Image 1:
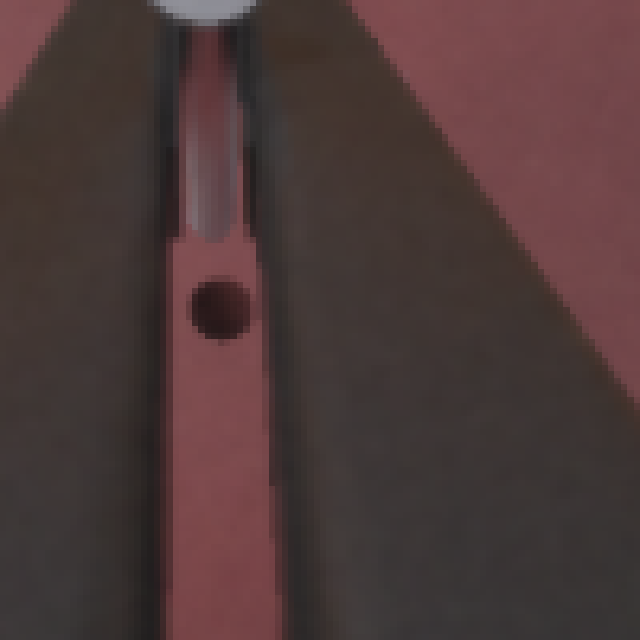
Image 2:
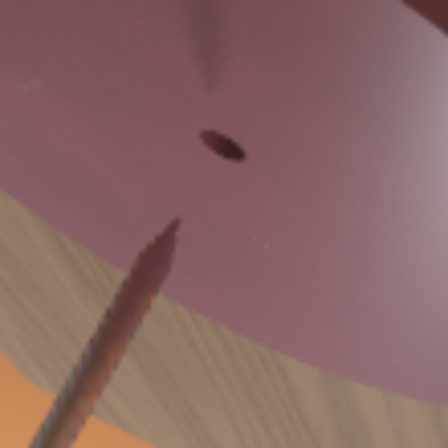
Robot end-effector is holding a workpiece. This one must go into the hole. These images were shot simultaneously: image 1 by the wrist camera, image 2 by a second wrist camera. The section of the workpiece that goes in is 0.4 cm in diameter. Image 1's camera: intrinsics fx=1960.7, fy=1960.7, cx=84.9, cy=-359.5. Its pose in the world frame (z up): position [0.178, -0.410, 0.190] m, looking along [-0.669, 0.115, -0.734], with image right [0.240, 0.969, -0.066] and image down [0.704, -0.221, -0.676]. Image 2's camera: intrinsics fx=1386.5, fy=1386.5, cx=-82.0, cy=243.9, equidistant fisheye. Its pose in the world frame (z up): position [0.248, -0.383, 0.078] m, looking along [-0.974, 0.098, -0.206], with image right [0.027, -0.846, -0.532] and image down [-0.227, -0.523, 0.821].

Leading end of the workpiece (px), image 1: (213, 241)
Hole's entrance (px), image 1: (221, 308)
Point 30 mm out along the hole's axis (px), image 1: (215, 144)
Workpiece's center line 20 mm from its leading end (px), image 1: (211, 150)
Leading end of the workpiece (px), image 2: (178, 218)
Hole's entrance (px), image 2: (222, 145)
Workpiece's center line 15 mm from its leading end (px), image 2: (115, 332)
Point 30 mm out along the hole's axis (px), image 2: (86, 376)
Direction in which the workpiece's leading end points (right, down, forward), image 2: [0.51, -0.81, 0.30]
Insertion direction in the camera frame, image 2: [0.53, -0.82, 0.21]
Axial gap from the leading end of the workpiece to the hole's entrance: 9 mm
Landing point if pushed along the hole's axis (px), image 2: (218, 150)
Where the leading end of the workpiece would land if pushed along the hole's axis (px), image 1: (215, 288)
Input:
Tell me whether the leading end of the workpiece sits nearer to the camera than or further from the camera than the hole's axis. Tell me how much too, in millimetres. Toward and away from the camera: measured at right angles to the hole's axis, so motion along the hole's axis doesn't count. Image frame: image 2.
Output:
2 mm further
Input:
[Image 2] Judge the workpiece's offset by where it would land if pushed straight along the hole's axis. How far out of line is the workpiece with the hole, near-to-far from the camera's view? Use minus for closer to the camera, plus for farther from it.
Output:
+2 mm
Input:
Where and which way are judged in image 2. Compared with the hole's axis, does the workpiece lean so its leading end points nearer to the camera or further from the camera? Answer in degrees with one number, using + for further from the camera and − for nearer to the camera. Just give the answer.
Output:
5.5
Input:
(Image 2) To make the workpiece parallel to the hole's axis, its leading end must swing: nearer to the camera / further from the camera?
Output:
Nearer
